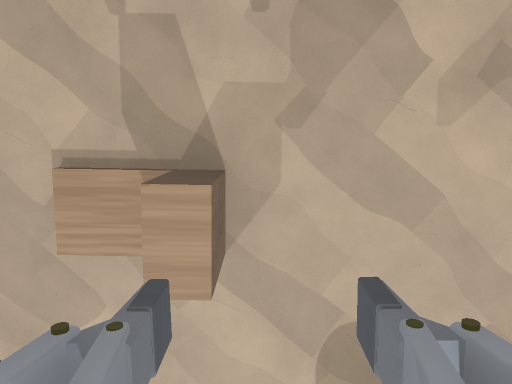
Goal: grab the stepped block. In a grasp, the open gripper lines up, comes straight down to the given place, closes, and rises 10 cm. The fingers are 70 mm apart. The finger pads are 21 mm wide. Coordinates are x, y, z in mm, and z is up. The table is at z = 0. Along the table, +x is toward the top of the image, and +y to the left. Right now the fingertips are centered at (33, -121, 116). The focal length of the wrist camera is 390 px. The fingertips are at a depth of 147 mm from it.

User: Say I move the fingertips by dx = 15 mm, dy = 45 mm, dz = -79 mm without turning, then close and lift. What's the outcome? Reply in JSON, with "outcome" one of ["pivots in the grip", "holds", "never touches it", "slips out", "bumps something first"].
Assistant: {"outcome": "holds"}

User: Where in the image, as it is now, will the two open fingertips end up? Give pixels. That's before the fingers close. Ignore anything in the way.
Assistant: (123, 222) and (245, 220)

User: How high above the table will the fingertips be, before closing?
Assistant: 37 mm

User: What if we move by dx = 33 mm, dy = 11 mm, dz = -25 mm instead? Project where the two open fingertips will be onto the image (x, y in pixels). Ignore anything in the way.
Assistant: (155, 211) and (319, 209)

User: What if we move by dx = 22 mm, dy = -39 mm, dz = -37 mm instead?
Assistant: (272, 228) and (424, 226)

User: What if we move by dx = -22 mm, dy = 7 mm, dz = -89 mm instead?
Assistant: (193, 277) and (308, 276)
